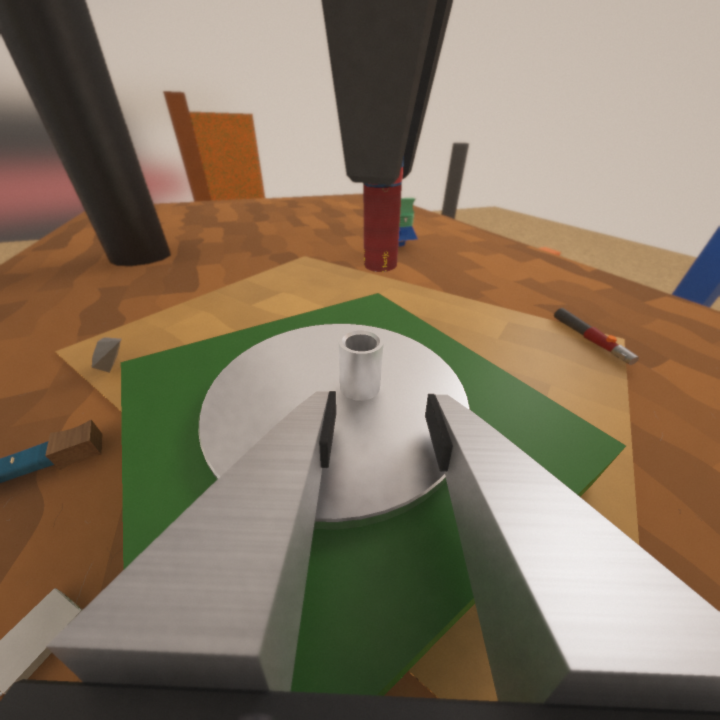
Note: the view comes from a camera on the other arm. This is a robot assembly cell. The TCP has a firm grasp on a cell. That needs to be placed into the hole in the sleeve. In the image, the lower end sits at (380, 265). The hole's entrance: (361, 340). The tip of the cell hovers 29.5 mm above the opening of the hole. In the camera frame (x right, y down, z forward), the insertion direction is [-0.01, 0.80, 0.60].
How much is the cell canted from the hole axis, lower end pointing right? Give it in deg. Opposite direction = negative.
2
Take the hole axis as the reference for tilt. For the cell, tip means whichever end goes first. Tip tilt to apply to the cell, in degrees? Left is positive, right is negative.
+2°
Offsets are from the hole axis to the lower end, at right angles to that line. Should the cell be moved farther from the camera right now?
Yes
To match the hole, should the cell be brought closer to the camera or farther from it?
Farther
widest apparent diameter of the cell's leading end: 32 px
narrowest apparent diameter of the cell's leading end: 13 px
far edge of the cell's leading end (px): (380, 259)
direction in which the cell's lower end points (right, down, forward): [0.03, 0.77, 0.64]
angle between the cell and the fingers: 4°
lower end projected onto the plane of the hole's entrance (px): (375, 343)
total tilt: 4°
